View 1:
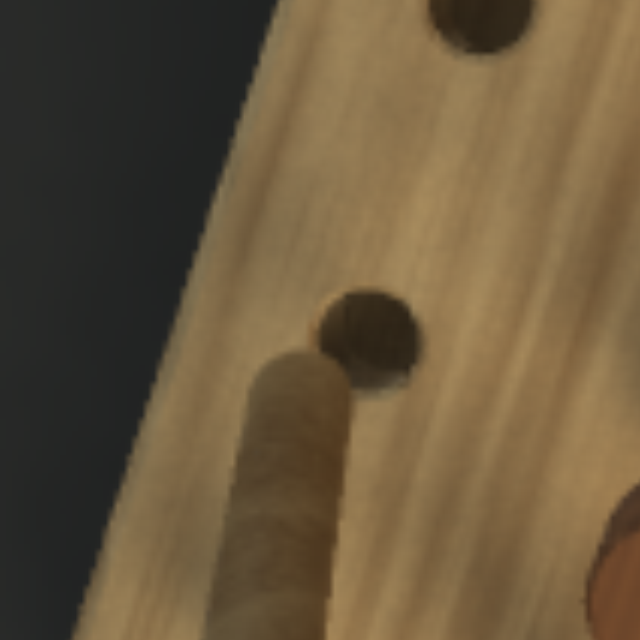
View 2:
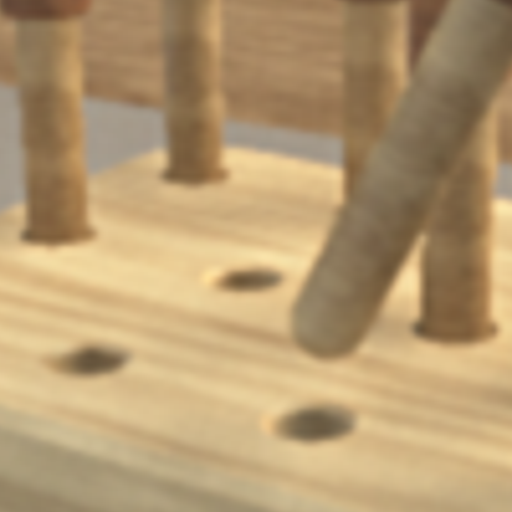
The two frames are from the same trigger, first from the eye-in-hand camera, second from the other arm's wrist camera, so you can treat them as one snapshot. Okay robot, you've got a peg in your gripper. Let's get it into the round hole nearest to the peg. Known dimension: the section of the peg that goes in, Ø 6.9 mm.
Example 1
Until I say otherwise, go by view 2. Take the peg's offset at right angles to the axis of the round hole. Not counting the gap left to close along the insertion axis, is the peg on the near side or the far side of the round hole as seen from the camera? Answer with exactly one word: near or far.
near
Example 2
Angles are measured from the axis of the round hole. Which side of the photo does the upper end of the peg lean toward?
The right.
